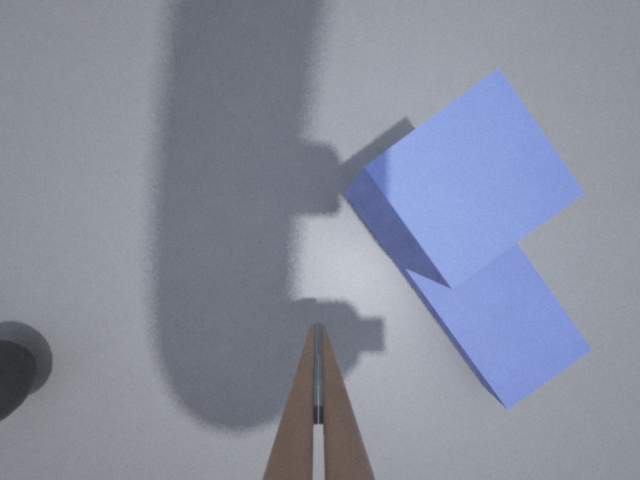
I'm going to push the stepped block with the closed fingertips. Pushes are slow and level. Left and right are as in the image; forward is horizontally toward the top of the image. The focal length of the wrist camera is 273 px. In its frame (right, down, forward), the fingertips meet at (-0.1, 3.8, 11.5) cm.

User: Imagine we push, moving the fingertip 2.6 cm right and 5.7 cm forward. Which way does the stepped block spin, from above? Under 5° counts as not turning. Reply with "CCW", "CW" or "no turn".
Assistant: CW

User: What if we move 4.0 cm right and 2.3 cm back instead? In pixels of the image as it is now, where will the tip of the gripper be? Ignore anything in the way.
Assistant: (410, 381)

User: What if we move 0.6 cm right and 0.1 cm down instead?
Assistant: (331, 328)
